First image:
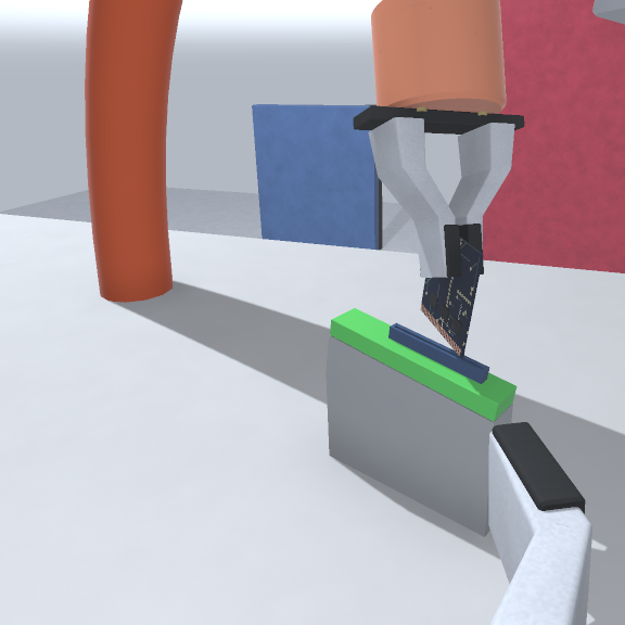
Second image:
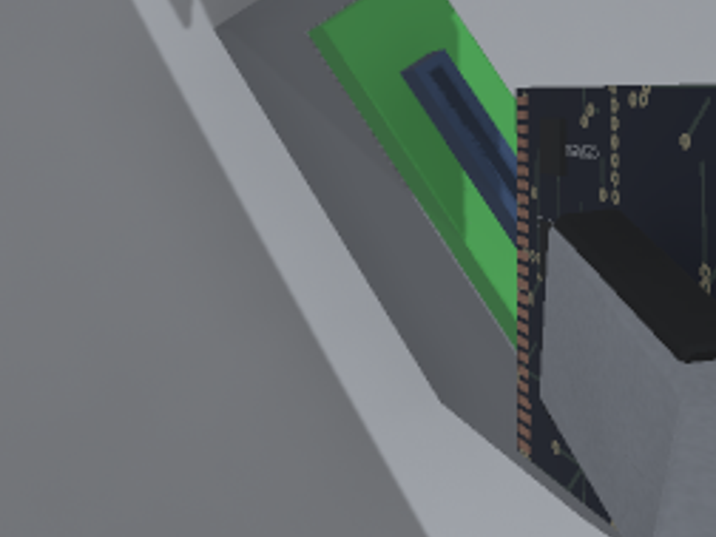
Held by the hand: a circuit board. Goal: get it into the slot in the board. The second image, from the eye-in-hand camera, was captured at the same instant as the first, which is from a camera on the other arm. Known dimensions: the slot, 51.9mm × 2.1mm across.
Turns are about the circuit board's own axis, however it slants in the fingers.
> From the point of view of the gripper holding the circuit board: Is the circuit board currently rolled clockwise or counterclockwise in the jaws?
clockwise

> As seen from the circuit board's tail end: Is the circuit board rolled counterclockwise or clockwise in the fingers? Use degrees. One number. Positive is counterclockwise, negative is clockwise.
-8

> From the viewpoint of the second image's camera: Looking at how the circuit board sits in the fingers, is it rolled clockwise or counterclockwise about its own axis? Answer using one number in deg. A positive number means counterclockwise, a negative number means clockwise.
-8

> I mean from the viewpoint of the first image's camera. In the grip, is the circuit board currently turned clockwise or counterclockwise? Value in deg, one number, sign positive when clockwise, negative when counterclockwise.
8
